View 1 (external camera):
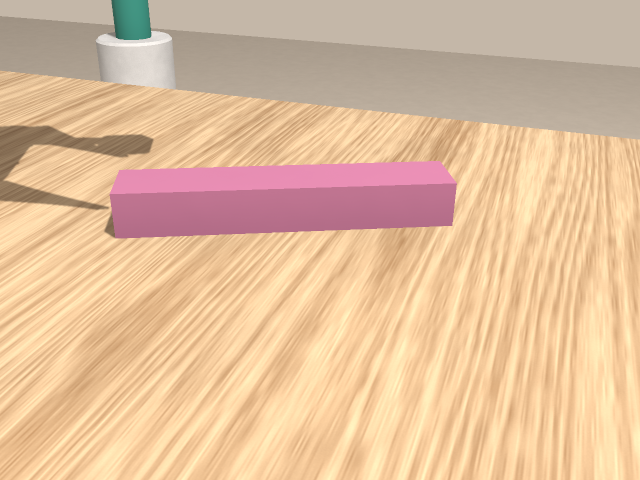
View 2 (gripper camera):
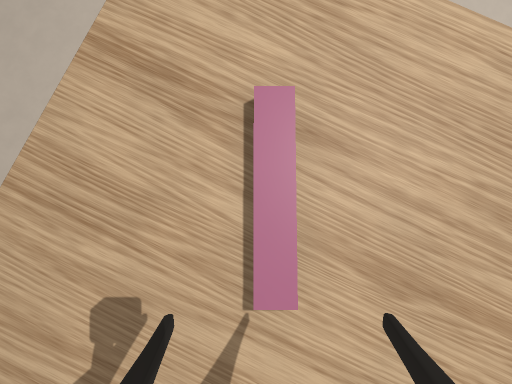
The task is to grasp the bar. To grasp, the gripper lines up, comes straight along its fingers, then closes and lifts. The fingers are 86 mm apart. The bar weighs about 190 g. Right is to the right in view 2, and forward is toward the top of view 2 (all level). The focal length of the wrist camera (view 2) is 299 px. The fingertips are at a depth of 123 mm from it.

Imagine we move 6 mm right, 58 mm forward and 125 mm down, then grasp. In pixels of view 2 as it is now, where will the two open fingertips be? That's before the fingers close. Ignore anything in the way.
(223, 200) and (324, 200)

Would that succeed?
No.
